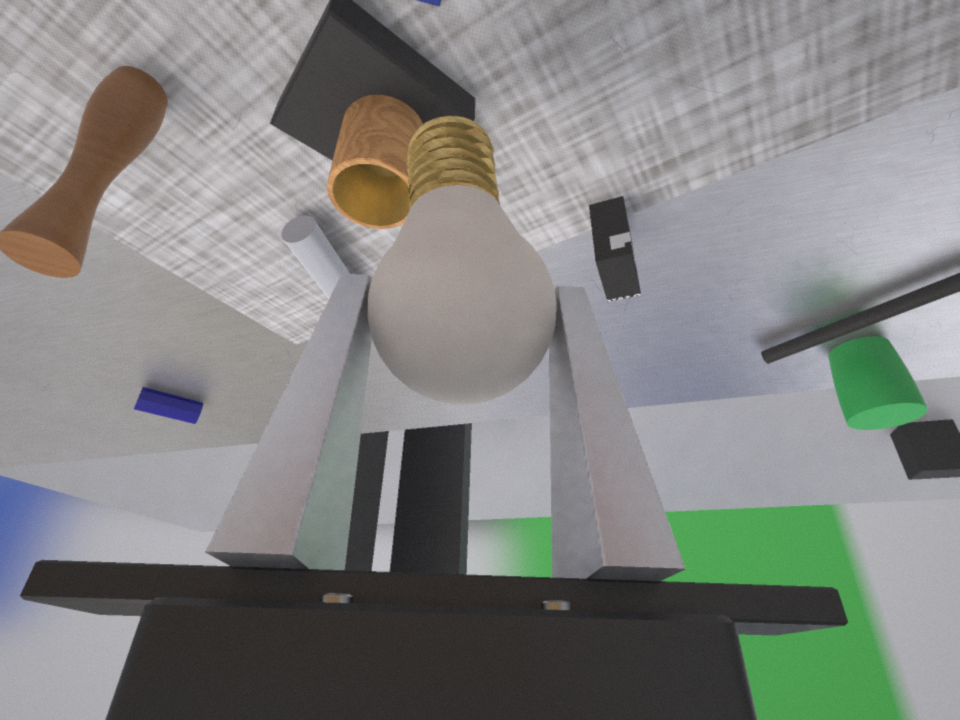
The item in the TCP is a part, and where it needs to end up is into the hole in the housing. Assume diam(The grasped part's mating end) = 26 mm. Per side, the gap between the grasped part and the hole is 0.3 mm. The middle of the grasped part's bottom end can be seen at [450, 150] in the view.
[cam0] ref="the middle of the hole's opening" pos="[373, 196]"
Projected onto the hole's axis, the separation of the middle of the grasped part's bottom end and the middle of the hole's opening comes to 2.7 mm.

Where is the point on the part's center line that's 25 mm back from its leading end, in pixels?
[455, 216]
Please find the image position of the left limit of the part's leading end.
[410, 145]
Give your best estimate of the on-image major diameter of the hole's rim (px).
82
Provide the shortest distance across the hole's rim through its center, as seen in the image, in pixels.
59
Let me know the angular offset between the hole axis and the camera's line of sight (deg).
43.5
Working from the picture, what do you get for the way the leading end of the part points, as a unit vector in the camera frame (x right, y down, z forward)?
[-0.08, -0.91, 0.41]
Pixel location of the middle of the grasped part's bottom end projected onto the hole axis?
[372, 202]
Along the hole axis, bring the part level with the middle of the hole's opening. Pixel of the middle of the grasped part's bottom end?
[450, 144]
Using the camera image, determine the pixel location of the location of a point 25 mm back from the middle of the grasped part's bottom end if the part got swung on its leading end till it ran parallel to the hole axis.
[445, 210]
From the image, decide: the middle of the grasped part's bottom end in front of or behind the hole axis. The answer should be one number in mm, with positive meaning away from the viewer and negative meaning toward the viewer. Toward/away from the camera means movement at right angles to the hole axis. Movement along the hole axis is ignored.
-27
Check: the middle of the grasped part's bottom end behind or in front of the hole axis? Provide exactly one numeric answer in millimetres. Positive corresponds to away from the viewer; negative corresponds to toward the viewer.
-27
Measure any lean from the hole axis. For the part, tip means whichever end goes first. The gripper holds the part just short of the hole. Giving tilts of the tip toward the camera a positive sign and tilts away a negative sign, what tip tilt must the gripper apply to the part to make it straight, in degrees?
-4.4°
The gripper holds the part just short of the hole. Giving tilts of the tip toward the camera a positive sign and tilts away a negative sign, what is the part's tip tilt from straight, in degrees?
+4.4°
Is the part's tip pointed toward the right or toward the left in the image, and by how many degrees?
Toward the left, 7.2°
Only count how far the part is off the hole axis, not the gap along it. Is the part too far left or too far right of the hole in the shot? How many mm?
Right, 22 mm
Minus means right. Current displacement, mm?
-22 mm
